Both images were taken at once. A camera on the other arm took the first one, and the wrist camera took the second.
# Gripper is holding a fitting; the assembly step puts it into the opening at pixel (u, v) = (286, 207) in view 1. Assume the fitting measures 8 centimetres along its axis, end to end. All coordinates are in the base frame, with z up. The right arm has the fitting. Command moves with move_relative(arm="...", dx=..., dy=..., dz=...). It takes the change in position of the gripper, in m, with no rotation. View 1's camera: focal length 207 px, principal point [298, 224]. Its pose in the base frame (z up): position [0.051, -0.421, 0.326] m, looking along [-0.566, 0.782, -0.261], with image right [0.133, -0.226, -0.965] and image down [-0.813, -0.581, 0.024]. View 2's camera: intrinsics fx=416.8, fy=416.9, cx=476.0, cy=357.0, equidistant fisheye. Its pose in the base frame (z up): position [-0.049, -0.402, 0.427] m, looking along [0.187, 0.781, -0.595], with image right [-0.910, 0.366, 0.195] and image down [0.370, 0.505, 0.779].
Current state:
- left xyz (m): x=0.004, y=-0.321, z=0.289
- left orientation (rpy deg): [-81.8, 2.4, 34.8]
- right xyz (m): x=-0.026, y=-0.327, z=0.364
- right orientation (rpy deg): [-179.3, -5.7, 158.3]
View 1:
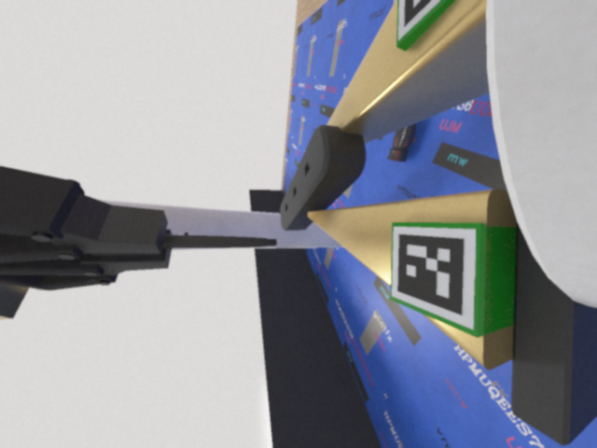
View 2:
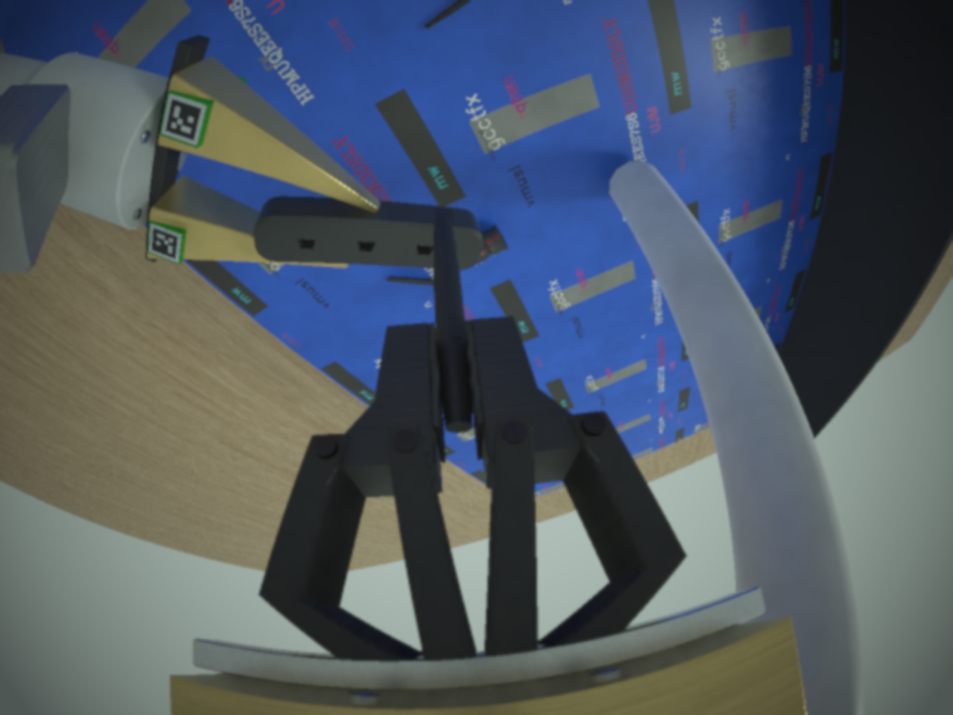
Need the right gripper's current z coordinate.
0.364
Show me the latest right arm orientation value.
[-179.3, -5.7, 158.3]
